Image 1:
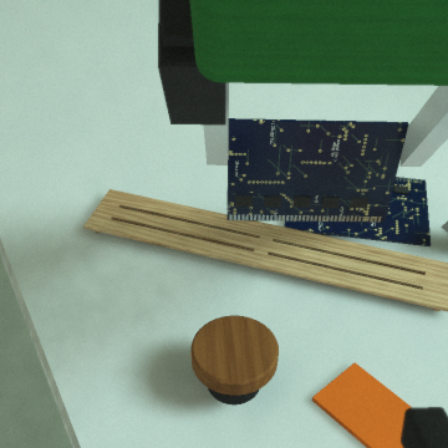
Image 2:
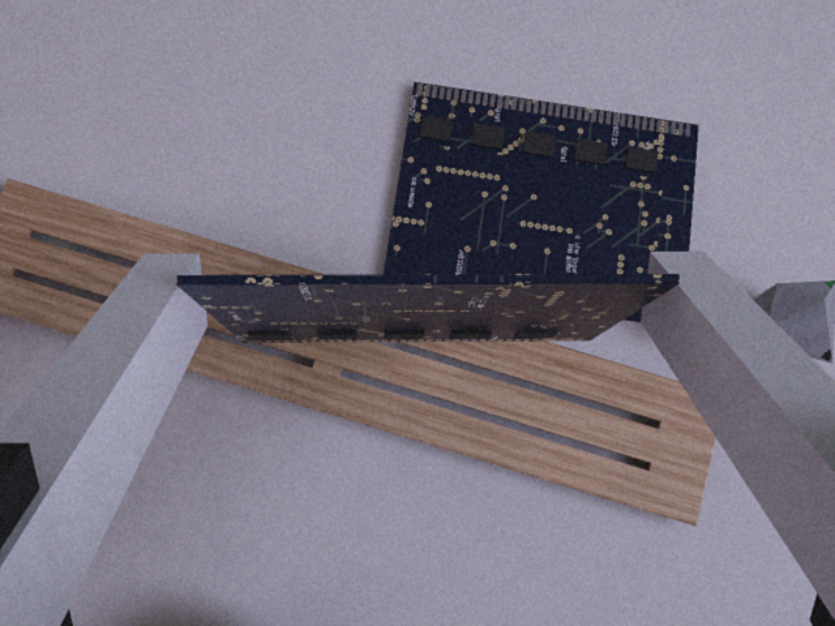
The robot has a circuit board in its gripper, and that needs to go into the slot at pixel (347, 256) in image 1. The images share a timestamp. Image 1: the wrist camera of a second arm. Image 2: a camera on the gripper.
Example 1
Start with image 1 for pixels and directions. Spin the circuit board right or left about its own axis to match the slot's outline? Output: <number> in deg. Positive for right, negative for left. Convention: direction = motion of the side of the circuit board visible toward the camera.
-17

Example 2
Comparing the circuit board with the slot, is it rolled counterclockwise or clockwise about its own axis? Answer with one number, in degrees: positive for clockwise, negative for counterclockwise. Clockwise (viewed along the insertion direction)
-17

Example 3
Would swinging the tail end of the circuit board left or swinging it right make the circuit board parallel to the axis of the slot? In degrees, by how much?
0 degrees

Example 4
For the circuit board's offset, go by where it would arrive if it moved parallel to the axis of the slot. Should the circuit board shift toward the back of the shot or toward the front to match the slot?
Toward the front

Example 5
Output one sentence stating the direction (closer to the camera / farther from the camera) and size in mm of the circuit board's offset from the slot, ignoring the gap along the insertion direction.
The circuit board is 2.1 mm farther from the camera.
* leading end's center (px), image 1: (306, 220)
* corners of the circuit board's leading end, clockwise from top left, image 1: (230, 218), (380, 220), (381, 222), (230, 220)
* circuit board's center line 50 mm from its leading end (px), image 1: (317, 135)
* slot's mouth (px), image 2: (506, 378)
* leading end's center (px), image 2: (417, 338)
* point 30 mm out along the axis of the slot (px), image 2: (527, 360)
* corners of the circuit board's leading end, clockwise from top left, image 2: (251, 336), (581, 334), (582, 341), (251, 343)
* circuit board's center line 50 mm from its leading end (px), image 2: (428, 289)
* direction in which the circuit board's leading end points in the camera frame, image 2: [-0.04, 0.19, 0.98]
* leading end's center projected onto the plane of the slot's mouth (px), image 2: (415, 350)
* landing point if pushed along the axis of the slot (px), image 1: (302, 246)

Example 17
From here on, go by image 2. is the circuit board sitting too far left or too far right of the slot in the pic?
too far left

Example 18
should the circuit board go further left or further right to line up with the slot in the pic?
further right
